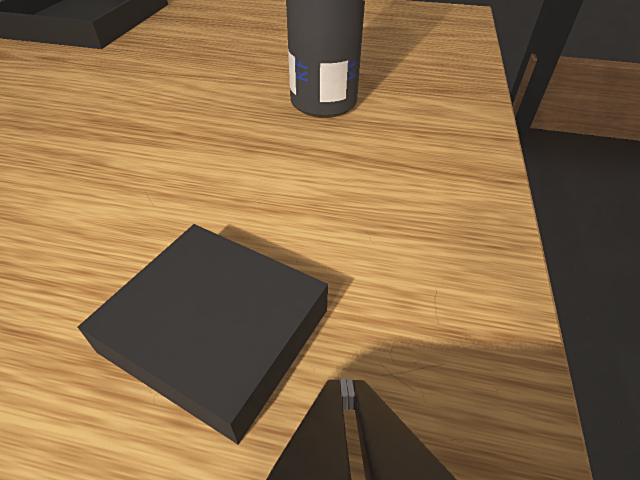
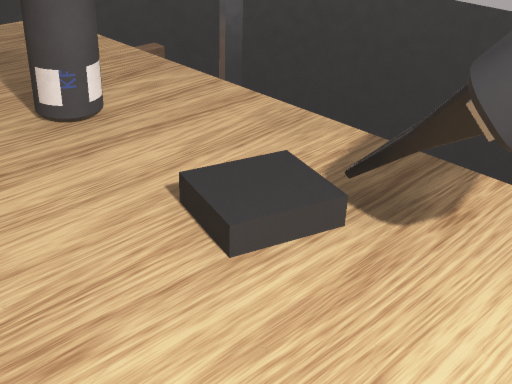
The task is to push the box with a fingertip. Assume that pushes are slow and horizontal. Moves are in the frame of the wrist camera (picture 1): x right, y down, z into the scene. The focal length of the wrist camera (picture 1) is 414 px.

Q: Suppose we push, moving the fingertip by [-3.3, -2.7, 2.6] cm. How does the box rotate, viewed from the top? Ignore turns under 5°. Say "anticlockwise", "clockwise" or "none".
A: anticlockwise

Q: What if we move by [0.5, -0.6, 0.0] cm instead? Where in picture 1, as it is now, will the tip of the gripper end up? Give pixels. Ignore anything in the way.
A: [359, 369]

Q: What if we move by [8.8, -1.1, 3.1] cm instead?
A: [538, 337]

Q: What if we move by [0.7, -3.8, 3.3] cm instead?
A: [357, 276]
